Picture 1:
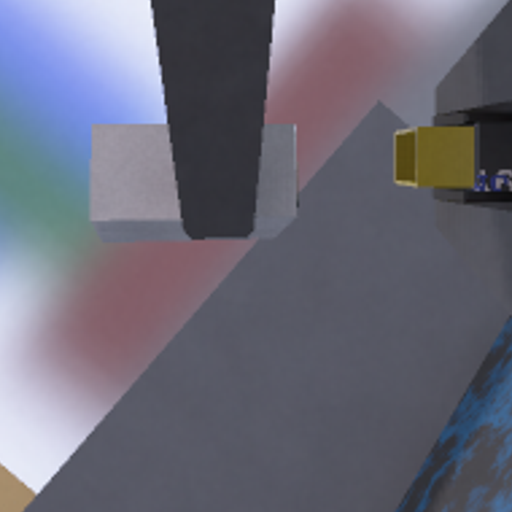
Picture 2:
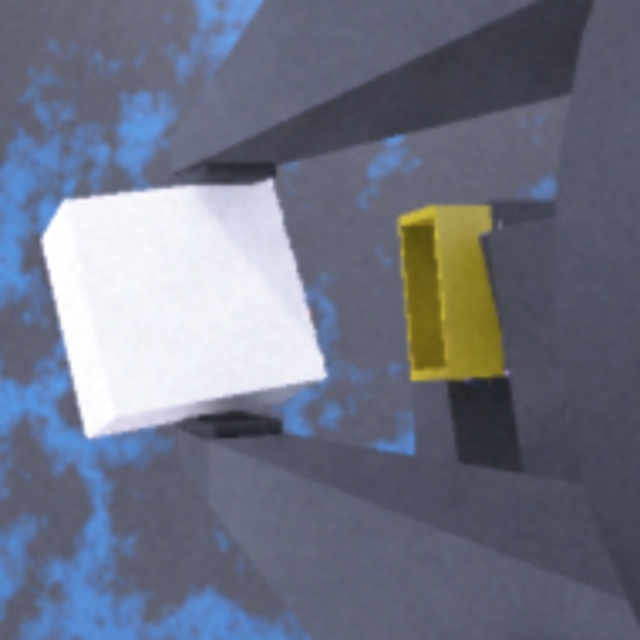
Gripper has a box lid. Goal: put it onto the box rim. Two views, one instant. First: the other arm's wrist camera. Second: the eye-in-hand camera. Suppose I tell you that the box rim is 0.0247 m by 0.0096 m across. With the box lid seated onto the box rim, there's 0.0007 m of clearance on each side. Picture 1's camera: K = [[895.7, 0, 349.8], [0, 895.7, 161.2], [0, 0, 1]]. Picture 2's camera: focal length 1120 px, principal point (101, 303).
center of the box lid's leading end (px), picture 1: (284, 186)
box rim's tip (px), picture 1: (405, 157)
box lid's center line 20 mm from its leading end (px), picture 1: (165, 187)
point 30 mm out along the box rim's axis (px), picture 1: (228, 157)
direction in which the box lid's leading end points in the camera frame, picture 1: [0.98, 0.00, 0.21]
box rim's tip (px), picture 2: (423, 294)
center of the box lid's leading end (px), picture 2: (278, 290)
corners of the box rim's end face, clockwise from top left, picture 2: (398, 217), (434, 204), (449, 377), (411, 380)
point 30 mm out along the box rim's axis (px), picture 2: (233, 298)
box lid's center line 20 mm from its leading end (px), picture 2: (150, 310)
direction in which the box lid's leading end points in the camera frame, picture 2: [0.94, -0.14, 0.30]
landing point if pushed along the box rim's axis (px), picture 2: (403, 287)
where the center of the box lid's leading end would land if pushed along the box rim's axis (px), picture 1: (403, 185)
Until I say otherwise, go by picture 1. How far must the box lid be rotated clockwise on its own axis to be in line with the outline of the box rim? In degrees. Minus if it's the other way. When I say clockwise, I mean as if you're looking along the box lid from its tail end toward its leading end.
11
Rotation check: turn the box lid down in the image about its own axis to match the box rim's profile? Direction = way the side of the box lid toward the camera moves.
yes
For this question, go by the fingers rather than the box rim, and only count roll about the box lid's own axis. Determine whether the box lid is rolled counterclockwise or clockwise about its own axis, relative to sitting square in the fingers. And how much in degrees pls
17 deg counterclockwise
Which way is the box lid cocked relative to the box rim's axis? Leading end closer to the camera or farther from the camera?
farther
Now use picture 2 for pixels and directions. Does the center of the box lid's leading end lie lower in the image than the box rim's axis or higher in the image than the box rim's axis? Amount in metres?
0.001 m higher
